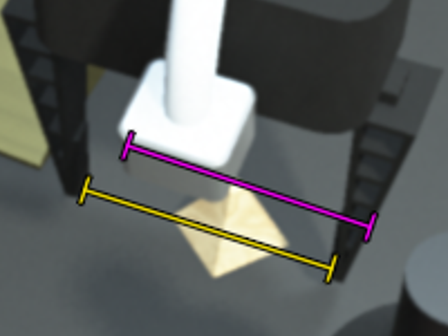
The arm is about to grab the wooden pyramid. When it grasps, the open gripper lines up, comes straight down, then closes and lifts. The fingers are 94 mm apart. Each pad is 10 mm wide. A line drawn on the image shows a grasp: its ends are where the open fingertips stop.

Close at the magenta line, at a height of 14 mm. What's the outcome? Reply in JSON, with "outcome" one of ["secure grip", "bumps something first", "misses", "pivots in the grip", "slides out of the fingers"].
{"outcome": "slides out of the fingers"}
